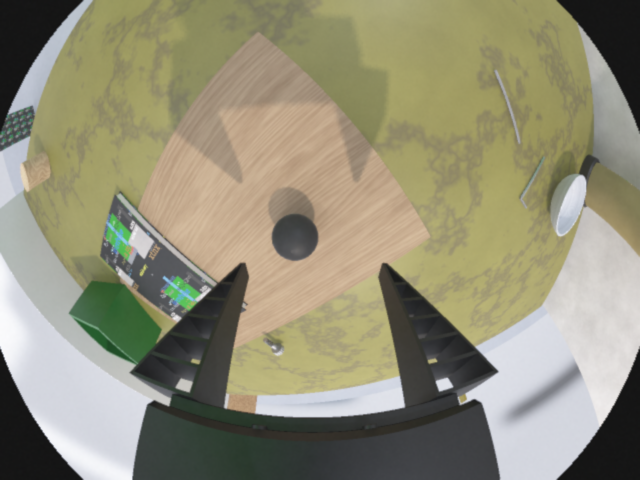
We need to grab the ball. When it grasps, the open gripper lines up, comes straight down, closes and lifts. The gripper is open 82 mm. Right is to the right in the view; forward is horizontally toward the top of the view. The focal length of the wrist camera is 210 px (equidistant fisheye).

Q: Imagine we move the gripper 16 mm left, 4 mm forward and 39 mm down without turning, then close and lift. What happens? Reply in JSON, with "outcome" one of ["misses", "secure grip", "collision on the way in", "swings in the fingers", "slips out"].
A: {"outcome": "secure grip"}

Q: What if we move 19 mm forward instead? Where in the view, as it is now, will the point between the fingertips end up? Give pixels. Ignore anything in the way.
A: (313, 245)

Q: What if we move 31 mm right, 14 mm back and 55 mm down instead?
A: (349, 238)

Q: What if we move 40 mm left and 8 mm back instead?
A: (251, 279)

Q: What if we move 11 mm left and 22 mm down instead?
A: (297, 249)

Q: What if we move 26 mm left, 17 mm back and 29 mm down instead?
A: (279, 262)

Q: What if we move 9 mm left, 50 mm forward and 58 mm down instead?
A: (301, 162)
